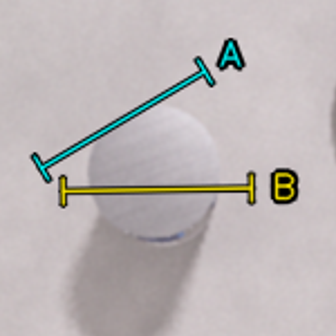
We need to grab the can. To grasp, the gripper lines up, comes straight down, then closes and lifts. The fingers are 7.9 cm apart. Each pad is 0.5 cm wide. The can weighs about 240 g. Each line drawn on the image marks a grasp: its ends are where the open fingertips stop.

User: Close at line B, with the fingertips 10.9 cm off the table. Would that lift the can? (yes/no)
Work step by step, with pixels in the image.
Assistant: Open fingertips: (63, 191) and (251, 188)
Way in: clear.
The fingers overlap it by 2.5 cm from their tips.
Width at the pads: 5.1 cm
Once gripped, the pads press on it about 5° from head-on.
Weight: about 240 g
Center of mass: (160, 183), 0.6 cm horizontally from the middle of where it's gripped
The pads can hold that.
Answer: yes
